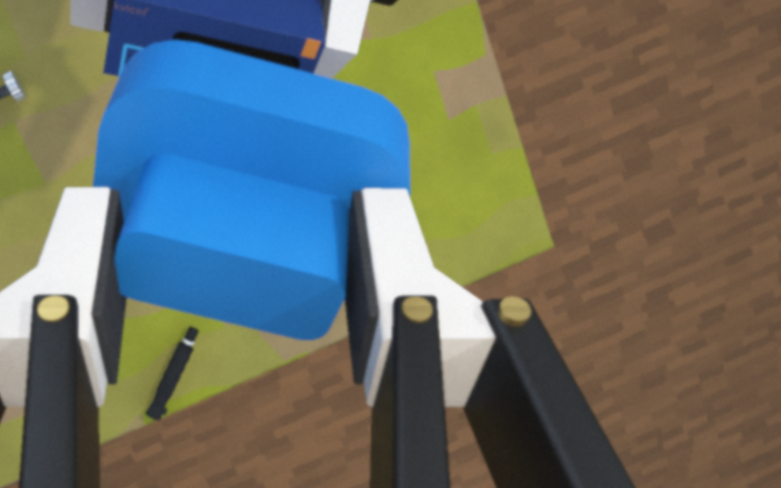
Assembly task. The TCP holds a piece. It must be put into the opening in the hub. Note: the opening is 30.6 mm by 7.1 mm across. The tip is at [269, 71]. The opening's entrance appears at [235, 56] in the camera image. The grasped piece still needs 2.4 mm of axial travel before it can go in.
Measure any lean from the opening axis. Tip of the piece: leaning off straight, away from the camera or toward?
Away
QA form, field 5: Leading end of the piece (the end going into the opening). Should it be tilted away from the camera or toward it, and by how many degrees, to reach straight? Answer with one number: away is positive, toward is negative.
-3°
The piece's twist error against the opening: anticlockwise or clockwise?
The twist error is anticlockwise.
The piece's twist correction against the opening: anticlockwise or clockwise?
The twist correction is clockwise.
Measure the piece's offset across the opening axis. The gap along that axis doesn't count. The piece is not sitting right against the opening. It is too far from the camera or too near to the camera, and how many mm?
Too far from the camera, by 2.6 mm.
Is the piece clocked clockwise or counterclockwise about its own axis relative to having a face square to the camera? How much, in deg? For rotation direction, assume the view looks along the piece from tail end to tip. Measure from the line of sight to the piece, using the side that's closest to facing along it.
clockwise, 4°
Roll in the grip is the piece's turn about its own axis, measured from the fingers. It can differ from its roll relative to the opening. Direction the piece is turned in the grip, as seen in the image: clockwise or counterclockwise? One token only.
clockwise
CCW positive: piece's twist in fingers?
-12°
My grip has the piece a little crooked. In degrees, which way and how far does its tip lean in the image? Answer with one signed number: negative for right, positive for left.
-8°
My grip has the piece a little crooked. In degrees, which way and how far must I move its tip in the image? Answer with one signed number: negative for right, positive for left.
8°
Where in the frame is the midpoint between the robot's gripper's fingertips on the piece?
[236, 228]
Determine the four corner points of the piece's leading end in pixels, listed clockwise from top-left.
[215, 48], [327, 77], [321, 93], [212, 64]
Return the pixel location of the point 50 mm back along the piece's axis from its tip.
[240, 218]
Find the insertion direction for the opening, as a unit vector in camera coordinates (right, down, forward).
[-0.01, -0.76, 0.65]
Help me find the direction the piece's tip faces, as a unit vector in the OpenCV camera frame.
[0.13, -0.72, 0.69]
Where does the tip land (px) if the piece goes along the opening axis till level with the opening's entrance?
[269, 64]
